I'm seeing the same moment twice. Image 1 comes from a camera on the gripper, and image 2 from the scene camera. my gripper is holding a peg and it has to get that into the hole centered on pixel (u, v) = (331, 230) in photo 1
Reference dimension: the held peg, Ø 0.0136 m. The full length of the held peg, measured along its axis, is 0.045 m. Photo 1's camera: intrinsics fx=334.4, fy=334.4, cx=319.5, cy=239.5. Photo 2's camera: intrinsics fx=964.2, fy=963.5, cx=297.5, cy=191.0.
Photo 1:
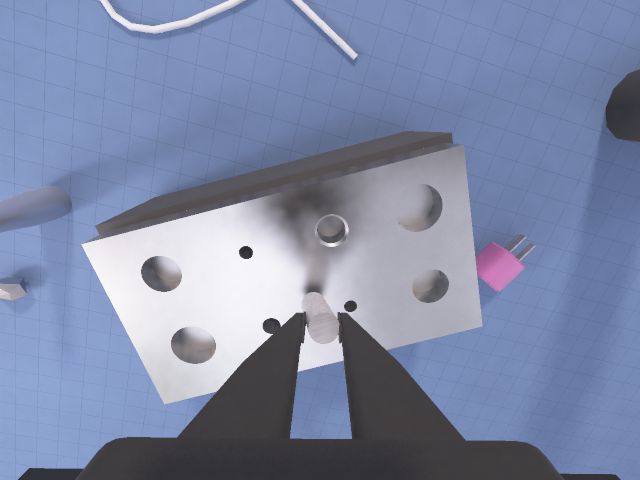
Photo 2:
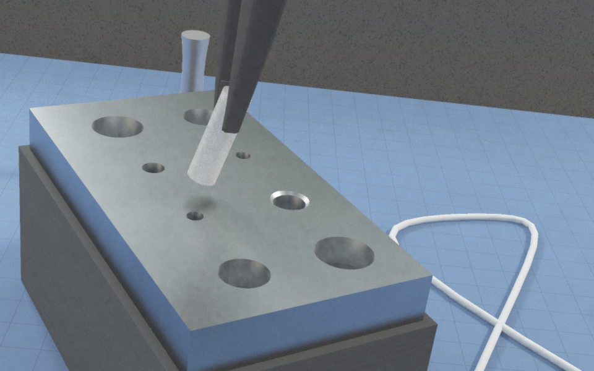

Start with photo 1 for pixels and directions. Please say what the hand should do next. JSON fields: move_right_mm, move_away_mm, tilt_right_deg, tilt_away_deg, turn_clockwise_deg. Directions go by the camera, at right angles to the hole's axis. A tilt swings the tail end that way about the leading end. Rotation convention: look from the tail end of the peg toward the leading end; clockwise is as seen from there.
{"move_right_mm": 16.1, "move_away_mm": -38.4, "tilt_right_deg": -6, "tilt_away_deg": 16, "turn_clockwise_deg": 0}
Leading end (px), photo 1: [313, 304]
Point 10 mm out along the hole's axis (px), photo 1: [333, 236]
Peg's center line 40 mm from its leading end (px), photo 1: [322, 325]
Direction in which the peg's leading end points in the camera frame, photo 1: [-0.12, -0.04, 0.99]
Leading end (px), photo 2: [201, 177]
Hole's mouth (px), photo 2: [289, 200]
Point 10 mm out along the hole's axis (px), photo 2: [292, 181]
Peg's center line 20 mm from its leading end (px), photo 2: [217, 140]
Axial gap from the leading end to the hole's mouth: 7.6 mm
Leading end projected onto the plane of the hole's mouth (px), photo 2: [200, 191]
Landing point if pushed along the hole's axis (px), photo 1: [313, 297]

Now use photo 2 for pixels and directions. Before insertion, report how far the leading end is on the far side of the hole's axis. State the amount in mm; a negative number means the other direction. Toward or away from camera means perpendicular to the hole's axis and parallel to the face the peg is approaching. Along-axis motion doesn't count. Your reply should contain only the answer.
-1.0

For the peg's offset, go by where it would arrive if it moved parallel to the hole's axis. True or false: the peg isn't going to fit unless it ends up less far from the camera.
False
